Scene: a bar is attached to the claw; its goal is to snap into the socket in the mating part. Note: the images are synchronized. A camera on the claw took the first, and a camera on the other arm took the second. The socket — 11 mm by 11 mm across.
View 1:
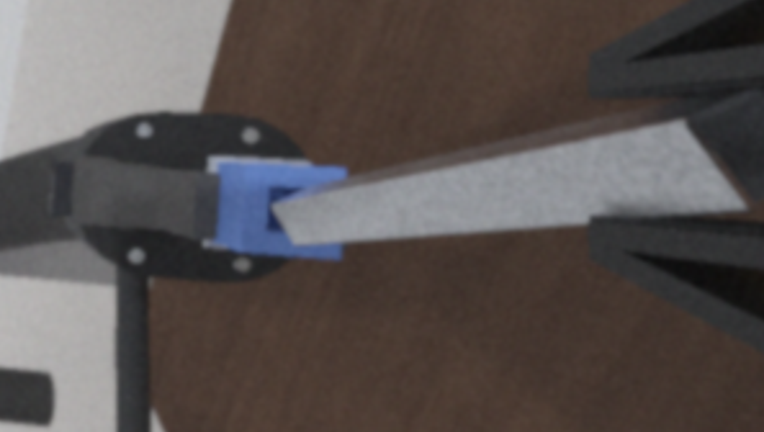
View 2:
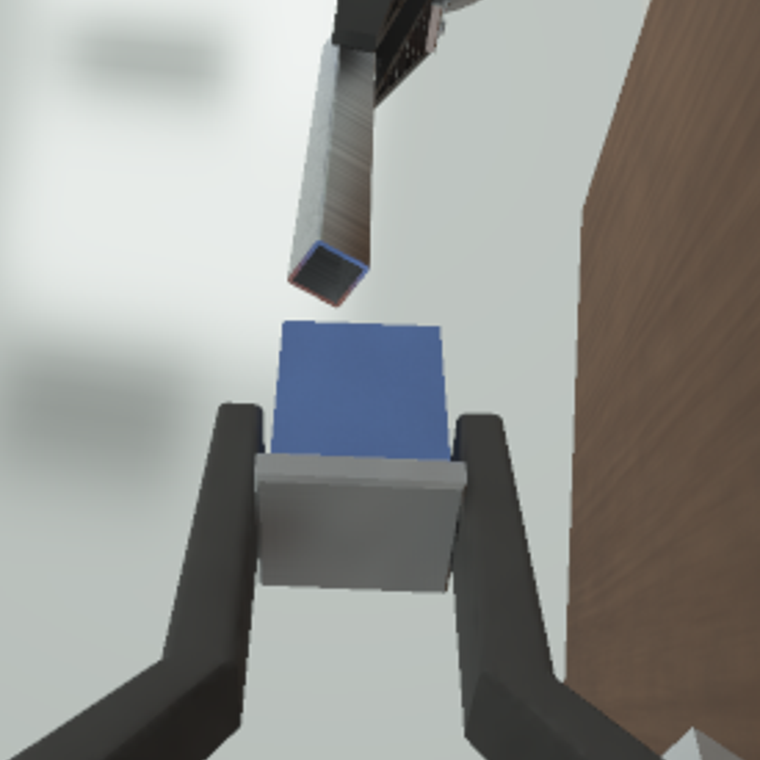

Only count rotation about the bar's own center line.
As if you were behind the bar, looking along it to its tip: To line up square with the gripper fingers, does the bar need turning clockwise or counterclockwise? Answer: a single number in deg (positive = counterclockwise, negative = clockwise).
-27

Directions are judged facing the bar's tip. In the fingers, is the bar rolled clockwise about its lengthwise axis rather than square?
Yes

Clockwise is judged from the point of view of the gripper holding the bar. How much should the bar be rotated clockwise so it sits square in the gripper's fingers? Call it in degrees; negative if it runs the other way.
27

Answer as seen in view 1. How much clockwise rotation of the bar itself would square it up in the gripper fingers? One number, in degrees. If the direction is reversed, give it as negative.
27
